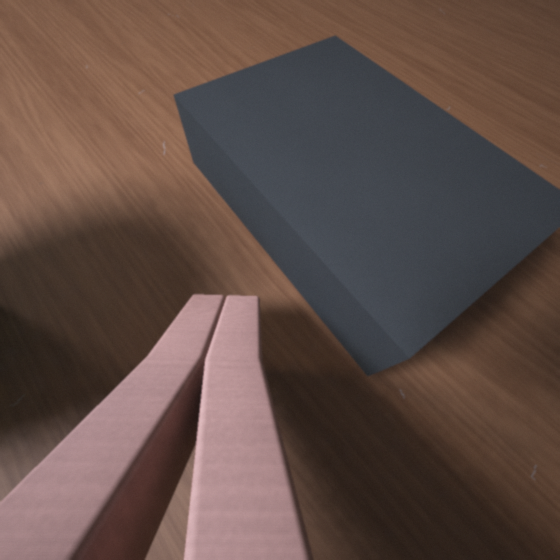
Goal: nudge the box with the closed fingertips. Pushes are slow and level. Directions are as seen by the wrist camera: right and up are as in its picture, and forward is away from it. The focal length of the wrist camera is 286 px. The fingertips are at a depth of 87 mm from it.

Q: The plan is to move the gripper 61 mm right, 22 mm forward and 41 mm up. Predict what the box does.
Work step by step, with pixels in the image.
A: The push goes from (227, 320) to (396, 205).
In the image, it goes mostly right.
The center of mass is at (349, 179). Projected to the push's height, it's at (347, 183).
The push's line passes below the center of mass.
Pushing right, below the center of mass, turns it counterclockwise.
Answer: It slides, and turns counterclockwise by about 35° (seen from above).

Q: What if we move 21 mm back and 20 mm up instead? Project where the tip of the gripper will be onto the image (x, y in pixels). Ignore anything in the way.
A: (210, 245)
